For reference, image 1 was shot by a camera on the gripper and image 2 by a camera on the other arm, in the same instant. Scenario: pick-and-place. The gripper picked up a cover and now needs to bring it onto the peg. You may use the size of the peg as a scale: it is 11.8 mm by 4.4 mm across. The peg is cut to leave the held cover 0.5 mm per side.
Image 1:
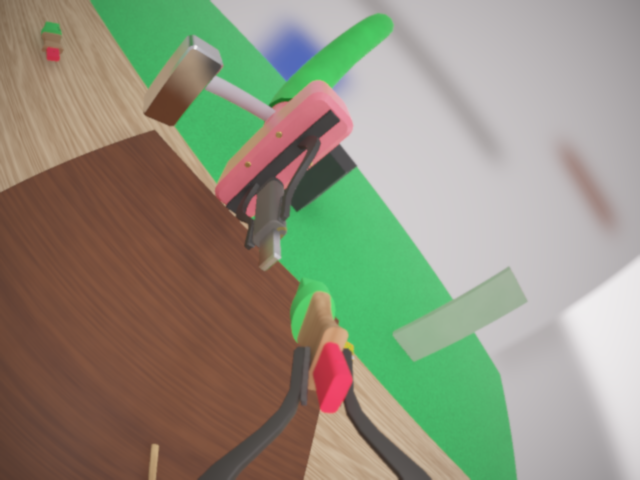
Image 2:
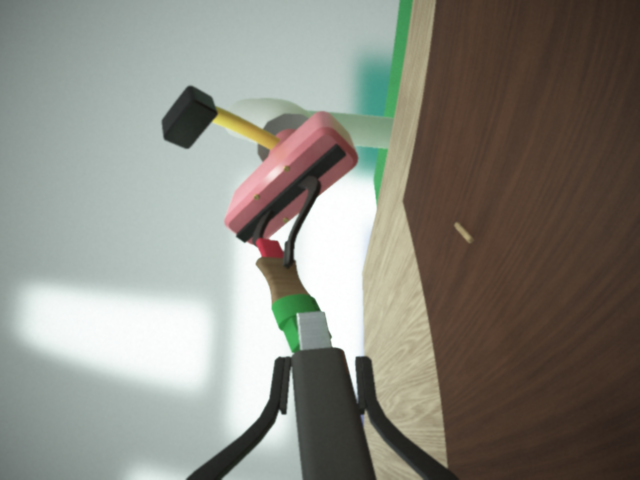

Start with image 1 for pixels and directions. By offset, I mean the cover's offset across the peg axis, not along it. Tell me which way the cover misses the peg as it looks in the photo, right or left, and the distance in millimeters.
Right, 16.4 millimeters

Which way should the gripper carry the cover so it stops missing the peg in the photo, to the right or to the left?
It should carry it to the left.

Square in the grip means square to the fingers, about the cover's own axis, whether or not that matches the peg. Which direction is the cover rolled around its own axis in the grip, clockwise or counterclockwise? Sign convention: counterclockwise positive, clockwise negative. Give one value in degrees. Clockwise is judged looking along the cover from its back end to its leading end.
-18

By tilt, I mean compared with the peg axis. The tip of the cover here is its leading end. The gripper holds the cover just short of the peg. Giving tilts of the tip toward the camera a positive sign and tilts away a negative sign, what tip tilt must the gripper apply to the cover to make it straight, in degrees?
+22°

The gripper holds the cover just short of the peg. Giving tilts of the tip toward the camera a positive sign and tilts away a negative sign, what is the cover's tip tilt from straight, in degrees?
-22°

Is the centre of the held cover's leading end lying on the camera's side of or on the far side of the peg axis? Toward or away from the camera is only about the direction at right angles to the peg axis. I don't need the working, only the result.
Far side

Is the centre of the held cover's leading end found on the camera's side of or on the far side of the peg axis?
Far side

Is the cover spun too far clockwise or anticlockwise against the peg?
anticlockwise
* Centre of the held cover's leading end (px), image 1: (306,296)
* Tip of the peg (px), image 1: (269,264)
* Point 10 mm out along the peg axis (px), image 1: (269,278)
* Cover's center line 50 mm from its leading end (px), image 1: (322,351)
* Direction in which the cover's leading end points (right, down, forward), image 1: [-0.15, -0.21, 0.97]
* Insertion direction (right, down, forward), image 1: [-0.13, -0.56, 0.82]
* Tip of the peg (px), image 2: (311,314)
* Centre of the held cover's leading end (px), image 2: (312,345)
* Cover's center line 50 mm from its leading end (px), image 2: (279,270)
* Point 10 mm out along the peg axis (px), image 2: (308,298)
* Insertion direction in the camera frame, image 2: [0.13, 0.49, -0.86]
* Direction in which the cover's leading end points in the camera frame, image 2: [0.39, 0.65, -0.65]
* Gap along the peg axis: 4.6 mm
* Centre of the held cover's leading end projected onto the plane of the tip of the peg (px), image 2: (313,352)
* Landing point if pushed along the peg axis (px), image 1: (305,290)
